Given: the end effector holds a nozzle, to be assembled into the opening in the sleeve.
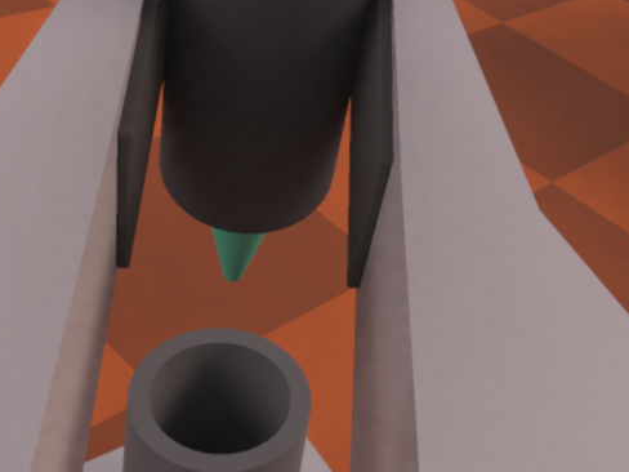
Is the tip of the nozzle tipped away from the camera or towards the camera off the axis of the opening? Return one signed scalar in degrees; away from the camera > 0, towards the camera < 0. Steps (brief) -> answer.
If it were straight, the nozzle would be seen about 47° from end-on
It's seen about 33° from end-on
Its back end leans 47 - 33 = 14° towards the camera, so its tip points away from the camera
Answer: 14
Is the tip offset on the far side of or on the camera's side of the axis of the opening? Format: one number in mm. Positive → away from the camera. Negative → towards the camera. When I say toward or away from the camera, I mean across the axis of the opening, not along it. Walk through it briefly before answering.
Tip at (232, 274), opening at (220, 395)
Gap along the axis ≈ 8.5 mm
Pushed straight in, it lands at (226, 330)
Its miss has a component of 65.0 px away from the camera
Scale that way ≈ 6.91 px/mm
Offset = 65.0 / 6.91 = 9.4 mm
Answer: 9.4
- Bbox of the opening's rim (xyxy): [148, 342, 290, 454]
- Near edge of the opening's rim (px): (213, 454)
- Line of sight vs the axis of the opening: 42°
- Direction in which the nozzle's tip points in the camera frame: [-0.15, 0.73, 0.67]
